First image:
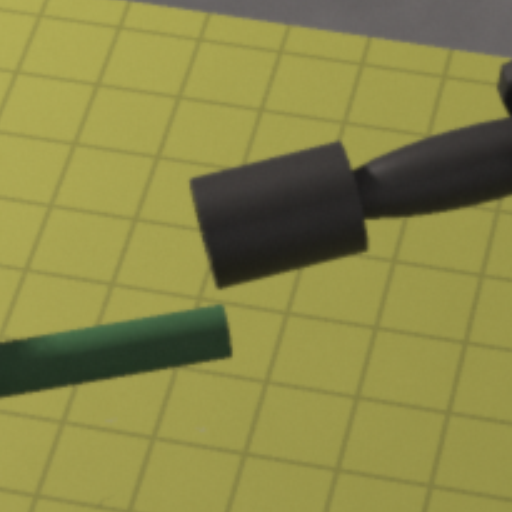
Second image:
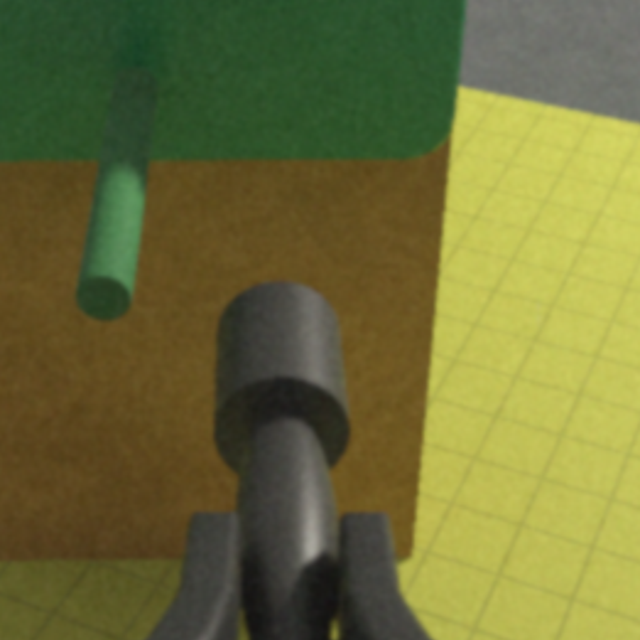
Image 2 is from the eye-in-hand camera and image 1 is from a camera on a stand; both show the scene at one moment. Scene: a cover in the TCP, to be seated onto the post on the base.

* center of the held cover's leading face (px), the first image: [202, 234]
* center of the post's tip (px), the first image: [226, 330]
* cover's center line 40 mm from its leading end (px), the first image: [471, 165]
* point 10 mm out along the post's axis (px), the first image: [298, 318]
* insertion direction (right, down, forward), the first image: [-0.98, 0.17, -0.14]
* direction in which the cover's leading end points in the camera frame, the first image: [-0.97, 0.25, -0.08]
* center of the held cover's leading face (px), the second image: [277, 334]
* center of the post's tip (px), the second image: [103, 298]
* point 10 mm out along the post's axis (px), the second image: [95, 346]
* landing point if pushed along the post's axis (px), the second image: [277, 329]
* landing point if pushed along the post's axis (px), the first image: [196, 235]
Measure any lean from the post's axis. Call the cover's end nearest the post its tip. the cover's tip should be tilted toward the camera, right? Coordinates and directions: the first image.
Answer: yes
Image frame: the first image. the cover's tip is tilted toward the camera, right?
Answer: no
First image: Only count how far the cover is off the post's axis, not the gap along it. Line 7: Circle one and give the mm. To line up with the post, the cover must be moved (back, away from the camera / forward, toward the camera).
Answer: Forward, toward the camera, 19 mm
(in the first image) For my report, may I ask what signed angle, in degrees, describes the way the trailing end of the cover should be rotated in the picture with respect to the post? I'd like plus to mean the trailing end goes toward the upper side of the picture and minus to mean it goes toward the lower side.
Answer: -4.7°
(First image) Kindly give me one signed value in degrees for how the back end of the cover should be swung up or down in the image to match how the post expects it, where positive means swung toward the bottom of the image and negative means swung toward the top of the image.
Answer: +4.7°
